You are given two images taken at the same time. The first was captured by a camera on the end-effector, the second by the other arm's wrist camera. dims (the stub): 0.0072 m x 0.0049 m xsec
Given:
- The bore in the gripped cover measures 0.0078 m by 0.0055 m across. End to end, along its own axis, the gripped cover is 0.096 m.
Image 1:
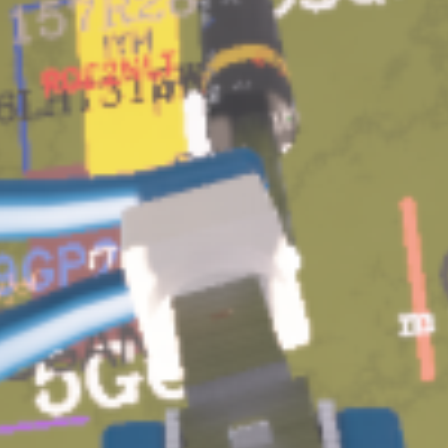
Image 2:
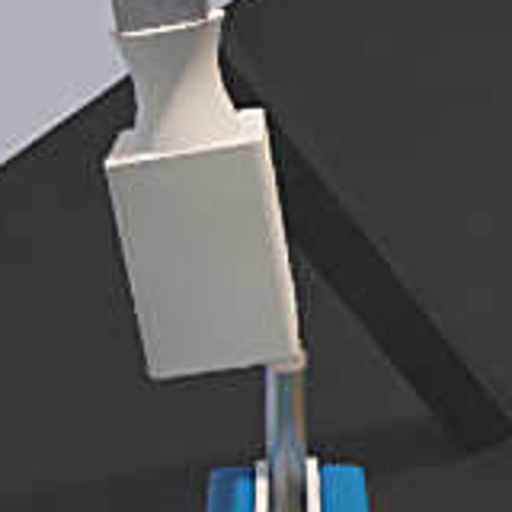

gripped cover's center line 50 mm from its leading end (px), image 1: (234, 366)

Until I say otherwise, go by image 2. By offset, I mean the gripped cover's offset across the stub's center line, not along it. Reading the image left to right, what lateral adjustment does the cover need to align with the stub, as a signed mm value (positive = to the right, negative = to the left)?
+6.7 mm

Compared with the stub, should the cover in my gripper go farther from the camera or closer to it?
It should go farther from the camera.
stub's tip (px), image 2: (285, 358)
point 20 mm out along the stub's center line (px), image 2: (282, 198)
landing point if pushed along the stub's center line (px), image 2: (228, 388)
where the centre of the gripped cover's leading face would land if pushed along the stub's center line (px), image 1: (204, 232)
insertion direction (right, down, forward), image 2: [0.01, 0.90, 0.43]
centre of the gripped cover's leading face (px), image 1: (205, 250)
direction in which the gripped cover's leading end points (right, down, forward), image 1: [-0.09, -0.21, 0.97]
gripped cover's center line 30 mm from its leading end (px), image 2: (175, 72)
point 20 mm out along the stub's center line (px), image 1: (280, 329)
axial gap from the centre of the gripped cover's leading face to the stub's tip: 6.0 mm

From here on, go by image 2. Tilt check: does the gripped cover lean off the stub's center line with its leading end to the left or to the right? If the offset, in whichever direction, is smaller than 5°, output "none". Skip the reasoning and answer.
right
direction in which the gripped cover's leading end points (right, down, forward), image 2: [0.16, 0.92, 0.36]
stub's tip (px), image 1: (271, 264)
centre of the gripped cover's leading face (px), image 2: (227, 340)
